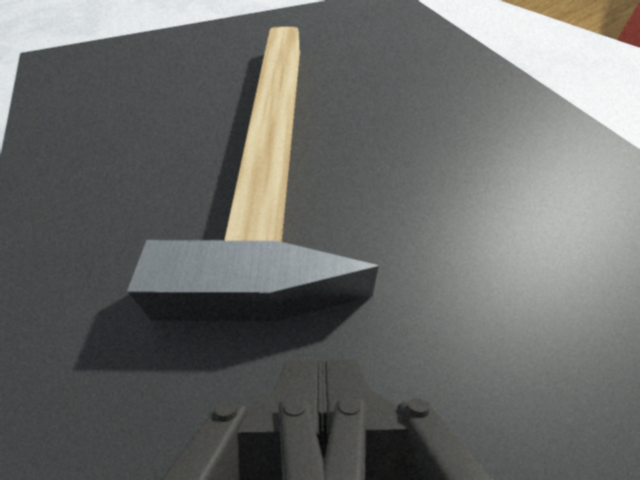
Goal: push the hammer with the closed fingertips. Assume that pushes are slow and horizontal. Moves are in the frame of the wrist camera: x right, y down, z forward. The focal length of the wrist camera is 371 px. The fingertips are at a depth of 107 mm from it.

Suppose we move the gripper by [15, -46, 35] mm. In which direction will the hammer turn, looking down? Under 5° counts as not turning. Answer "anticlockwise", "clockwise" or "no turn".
anticlockwise
